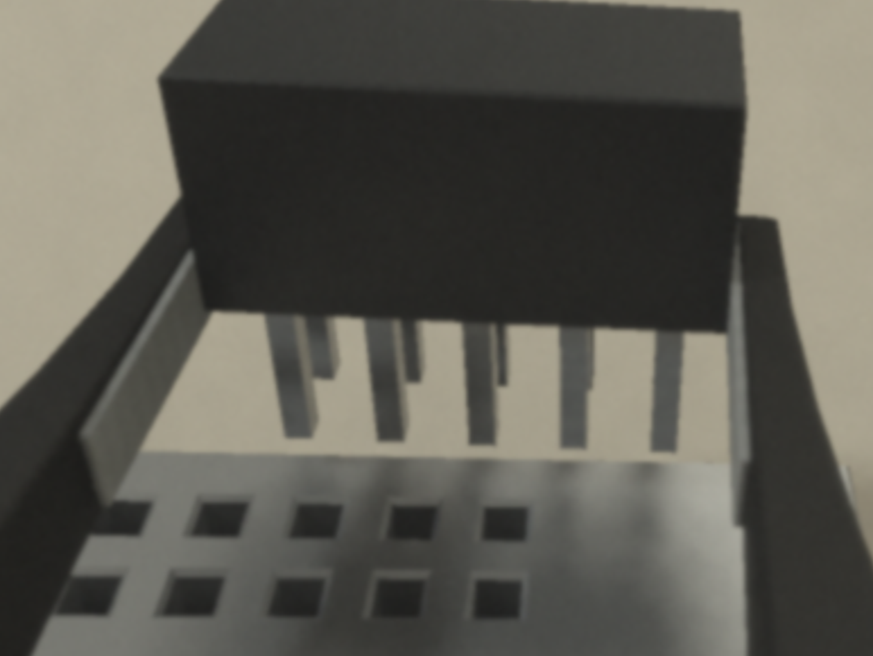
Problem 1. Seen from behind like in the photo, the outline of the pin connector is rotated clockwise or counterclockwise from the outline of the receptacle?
clockwise
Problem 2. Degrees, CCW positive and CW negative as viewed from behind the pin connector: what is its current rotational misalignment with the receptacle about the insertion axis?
-3°
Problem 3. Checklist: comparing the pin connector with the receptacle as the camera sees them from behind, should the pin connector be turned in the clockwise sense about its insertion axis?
No
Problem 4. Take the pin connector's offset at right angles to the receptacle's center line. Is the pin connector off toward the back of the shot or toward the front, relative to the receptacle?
Toward the back
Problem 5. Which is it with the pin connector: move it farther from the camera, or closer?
Move it closer to the camera, 11.2 mm.
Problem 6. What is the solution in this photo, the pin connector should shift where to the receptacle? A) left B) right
A
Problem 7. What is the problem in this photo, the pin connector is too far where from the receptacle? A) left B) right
B
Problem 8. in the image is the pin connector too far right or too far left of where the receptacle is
too far right
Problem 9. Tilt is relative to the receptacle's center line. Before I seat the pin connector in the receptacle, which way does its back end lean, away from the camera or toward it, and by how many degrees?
Away from the camera, by 2 degrees.
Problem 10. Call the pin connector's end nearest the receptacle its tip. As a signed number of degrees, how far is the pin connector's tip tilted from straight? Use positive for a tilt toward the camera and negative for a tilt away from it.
+2°
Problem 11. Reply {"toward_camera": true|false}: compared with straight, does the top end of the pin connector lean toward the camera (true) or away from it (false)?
{"toward_camera": false}
